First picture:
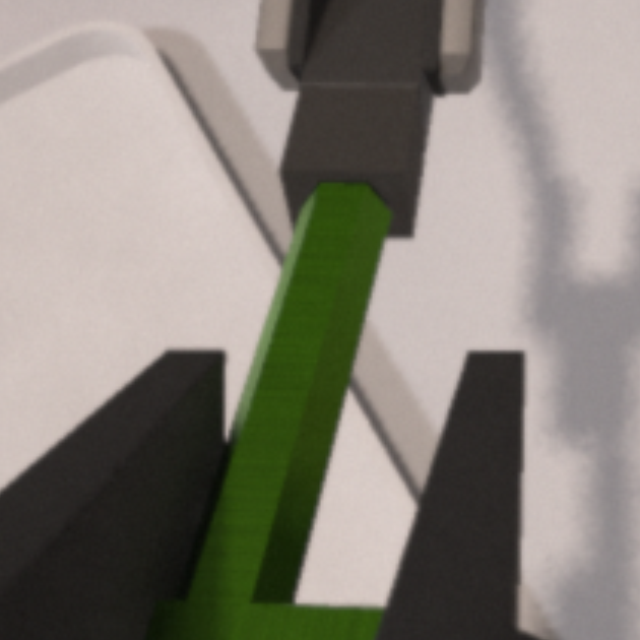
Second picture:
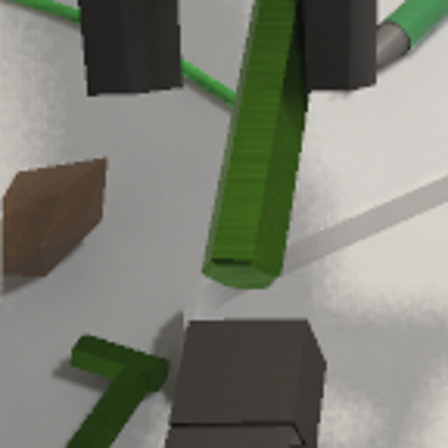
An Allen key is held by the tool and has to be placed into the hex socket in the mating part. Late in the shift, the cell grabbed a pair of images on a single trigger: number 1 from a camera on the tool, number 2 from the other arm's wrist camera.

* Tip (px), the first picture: [348, 207]
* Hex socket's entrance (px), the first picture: [348, 206]
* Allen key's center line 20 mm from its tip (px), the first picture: [299, 376]
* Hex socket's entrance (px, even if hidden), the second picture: [260, 342]
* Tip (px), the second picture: [240, 277]
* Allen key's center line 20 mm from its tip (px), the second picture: [268, 119]
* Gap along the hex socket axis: 5 mm
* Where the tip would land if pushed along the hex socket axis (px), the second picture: [233, 317]
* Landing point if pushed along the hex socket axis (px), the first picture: [355, 168]

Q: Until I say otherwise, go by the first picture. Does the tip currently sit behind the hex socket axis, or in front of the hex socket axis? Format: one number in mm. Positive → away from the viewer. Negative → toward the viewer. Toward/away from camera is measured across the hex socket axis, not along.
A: -6

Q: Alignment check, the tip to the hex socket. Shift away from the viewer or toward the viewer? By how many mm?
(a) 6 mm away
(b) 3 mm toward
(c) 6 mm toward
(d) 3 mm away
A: a

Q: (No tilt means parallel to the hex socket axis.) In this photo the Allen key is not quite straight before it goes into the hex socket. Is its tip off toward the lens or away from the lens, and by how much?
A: Away from the lens, 6°

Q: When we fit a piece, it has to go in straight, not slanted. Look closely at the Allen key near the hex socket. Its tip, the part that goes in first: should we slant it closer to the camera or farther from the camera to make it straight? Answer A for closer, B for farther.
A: A
